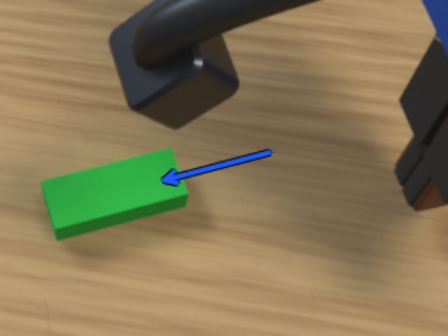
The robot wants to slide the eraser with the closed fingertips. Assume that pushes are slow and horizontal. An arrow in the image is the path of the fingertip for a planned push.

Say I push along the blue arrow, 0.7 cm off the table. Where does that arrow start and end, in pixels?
From (269, 152) to (164, 180)

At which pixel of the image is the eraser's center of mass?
(114, 194)

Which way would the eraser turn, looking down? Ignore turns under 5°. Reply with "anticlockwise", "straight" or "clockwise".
straight
